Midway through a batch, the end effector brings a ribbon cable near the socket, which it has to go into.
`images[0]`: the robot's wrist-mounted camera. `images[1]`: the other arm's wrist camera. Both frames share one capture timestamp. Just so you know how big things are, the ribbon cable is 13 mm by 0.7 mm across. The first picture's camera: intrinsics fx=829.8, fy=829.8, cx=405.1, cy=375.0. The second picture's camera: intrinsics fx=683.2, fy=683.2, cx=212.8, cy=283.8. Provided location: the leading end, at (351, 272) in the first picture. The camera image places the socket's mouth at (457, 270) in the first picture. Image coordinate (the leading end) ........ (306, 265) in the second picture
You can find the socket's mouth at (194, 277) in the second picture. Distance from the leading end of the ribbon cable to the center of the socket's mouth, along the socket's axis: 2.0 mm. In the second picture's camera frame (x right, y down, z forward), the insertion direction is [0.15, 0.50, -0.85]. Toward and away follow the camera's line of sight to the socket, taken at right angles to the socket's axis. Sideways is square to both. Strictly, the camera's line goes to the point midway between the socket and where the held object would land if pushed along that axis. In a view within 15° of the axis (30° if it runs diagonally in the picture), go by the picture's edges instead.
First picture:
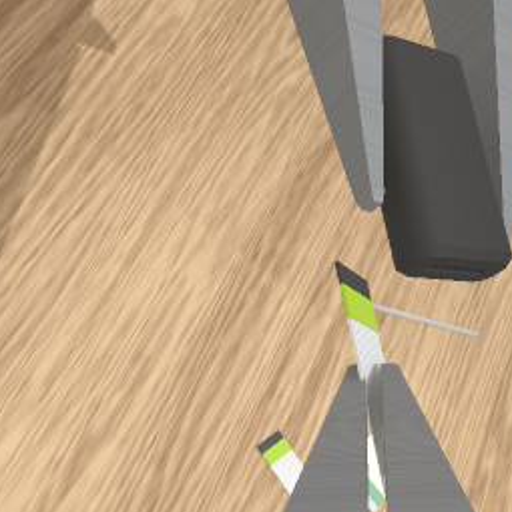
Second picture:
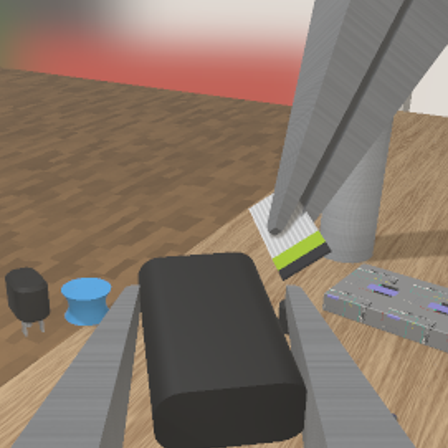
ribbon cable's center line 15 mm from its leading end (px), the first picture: (368, 352)
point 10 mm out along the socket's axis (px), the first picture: (469, 318)
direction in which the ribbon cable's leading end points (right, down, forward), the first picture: [-0.21, -0.95, 0.23]
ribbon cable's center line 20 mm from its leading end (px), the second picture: (285, 227)
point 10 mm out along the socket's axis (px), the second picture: (189, 256)
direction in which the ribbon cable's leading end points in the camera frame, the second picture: [0.15, 0.50, -0.85]
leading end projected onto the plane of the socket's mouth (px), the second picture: (309, 269)
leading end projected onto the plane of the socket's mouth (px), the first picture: (349, 261)
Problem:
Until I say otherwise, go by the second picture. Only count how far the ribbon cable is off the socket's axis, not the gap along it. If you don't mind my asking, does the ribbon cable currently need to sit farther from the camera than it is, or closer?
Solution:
closer
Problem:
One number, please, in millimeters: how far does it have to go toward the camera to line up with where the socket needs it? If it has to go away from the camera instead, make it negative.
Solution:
+9.3 mm
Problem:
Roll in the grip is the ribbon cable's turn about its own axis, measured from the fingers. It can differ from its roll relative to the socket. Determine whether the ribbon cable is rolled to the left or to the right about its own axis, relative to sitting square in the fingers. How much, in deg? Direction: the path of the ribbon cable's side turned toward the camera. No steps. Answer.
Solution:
right, 22 degrees
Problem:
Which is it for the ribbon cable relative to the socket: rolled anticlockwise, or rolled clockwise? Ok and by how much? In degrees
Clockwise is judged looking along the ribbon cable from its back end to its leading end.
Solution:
clockwise, 32 degrees
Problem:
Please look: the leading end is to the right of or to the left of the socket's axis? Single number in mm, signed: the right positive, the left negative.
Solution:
+24.2
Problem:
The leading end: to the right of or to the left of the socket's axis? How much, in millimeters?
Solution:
right, 24.2 mm
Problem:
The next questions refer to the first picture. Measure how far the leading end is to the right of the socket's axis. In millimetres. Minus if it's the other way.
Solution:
-19.2
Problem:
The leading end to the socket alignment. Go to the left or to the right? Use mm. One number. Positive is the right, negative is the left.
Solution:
+19.2
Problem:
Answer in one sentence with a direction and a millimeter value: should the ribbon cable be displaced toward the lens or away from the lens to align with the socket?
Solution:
It should be displaced 17.5 mm away from the lens.
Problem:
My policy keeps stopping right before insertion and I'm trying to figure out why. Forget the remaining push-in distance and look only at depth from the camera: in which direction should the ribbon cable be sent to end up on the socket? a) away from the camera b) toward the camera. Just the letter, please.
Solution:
a
